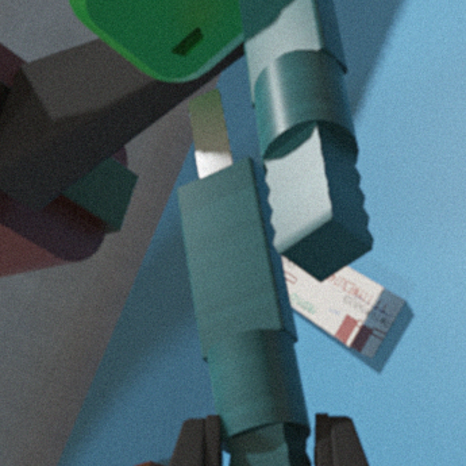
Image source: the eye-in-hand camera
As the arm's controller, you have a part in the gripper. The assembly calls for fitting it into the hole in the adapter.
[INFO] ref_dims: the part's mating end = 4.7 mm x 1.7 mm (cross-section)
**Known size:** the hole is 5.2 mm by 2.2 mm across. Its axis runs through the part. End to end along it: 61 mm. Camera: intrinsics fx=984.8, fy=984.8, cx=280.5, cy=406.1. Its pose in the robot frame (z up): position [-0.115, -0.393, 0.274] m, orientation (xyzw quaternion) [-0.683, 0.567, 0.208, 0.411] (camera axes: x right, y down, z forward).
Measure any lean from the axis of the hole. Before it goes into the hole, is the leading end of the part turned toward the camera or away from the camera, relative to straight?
toward
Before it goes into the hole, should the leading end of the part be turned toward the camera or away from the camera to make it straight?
away
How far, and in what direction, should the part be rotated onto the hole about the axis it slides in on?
15 degrees counterclockwise
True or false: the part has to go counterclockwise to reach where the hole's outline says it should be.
True.
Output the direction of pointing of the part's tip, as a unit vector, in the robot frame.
[0.88, 0.43, 0.19]
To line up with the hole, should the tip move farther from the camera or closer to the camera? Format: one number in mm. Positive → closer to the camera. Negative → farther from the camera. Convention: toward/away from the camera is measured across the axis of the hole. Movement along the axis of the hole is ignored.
3.0
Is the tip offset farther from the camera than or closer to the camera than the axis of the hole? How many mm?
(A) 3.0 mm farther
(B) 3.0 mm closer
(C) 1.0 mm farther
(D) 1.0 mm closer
A
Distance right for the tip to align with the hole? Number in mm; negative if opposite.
-1.6
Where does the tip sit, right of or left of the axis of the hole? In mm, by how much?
1.6 mm right
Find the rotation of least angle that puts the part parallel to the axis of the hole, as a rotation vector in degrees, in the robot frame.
[-5, 9, 5]
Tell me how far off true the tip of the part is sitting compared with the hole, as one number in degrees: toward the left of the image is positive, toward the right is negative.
4°
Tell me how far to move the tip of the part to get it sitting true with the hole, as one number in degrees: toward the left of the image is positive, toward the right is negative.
-4°
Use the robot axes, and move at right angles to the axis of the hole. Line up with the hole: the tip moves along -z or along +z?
+z
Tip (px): (205, 98)
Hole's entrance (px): (189, 43)
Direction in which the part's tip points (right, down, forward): [-0.17, -0.90, 0.39]
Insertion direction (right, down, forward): [-0.09, -0.82, 0.56]
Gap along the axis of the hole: 7.2 mm
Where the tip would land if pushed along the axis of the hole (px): (203, 62)
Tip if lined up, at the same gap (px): (191, 79)
